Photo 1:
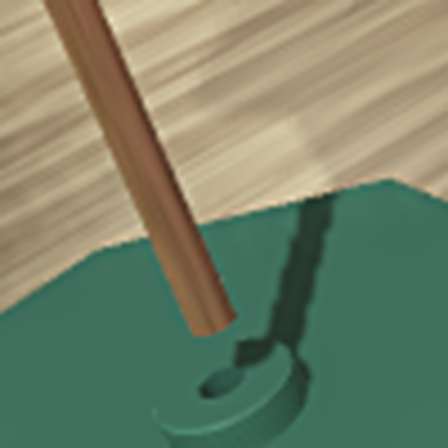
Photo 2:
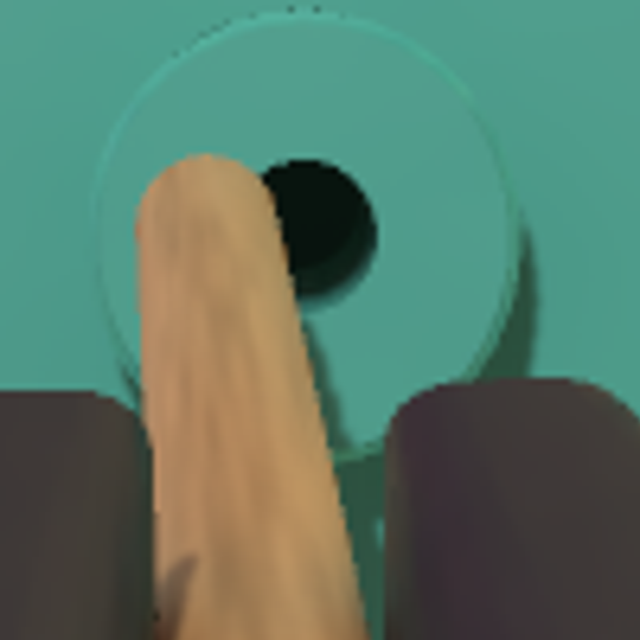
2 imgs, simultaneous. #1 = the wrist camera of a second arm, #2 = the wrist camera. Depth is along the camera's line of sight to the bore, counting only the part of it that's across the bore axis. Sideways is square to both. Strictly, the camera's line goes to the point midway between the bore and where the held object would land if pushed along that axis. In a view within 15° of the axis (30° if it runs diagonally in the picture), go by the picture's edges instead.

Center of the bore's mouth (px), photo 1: (221, 382)
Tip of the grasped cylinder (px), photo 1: (214, 324)
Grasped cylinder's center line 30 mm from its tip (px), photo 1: (74, 9)
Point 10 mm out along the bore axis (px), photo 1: (174, 294)
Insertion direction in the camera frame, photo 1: [0.33, 0.80, 0.51]
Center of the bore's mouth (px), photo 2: (304, 235)
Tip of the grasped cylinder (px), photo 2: (206, 227)
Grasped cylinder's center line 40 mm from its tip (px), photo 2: (252, 574)
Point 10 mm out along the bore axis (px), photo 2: (306, 249)
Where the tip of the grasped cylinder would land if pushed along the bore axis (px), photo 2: (209, 219)
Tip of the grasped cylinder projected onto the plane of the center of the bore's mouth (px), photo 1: (245, 384)
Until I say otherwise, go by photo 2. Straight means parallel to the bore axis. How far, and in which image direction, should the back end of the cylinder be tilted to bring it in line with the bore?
2° to the left
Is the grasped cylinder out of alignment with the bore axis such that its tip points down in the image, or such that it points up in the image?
Up
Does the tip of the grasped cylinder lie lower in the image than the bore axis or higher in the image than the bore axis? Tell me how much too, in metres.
0.000 m
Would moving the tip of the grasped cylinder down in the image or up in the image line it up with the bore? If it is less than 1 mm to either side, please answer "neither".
neither
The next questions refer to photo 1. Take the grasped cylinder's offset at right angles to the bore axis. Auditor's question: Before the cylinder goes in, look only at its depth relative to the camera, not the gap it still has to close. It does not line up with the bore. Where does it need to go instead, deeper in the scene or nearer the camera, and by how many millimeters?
Deeper in the scene, 2 mm
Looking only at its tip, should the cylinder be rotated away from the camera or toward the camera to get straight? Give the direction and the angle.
Away from the camera, 7°
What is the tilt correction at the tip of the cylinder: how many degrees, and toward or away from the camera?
7° away from the camera
